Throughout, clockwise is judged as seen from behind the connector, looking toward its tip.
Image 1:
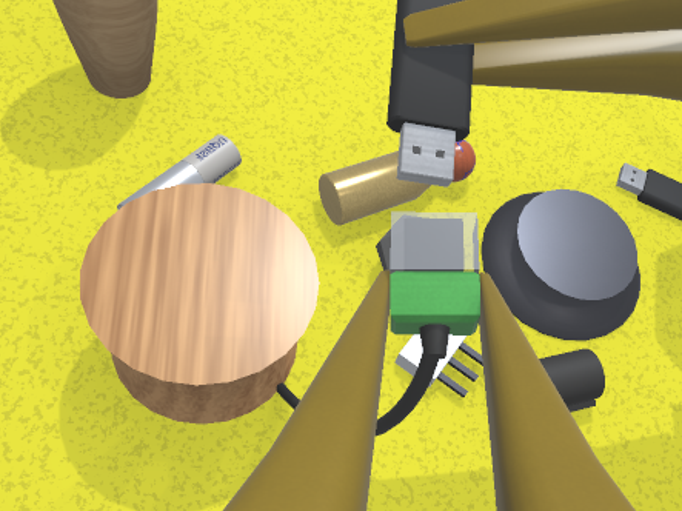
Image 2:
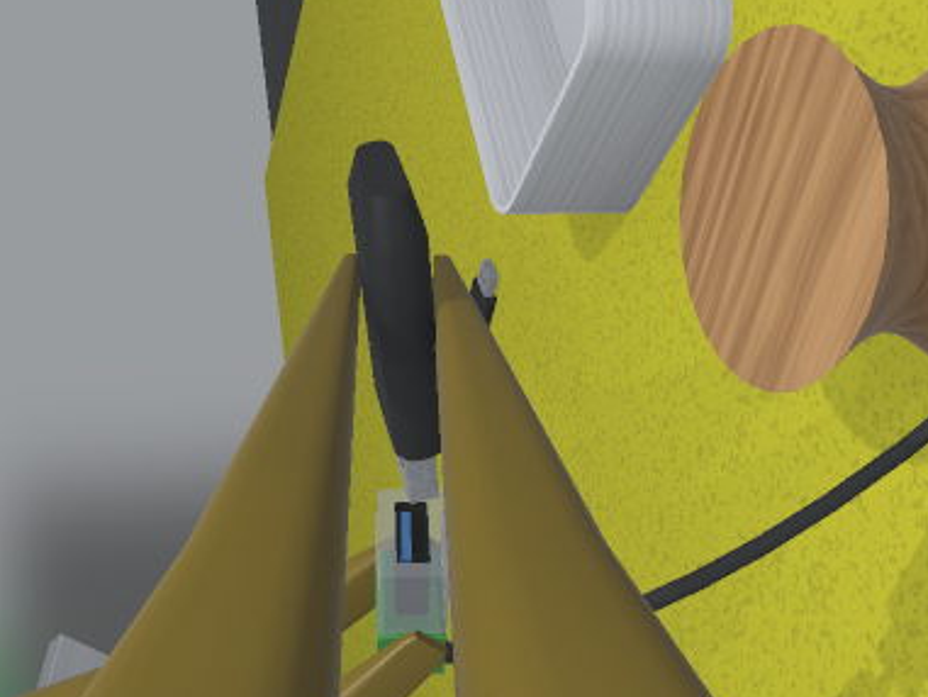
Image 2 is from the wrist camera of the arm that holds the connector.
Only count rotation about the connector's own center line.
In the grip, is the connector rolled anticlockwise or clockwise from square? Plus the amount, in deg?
13° anticlockwise

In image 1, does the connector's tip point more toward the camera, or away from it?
toward
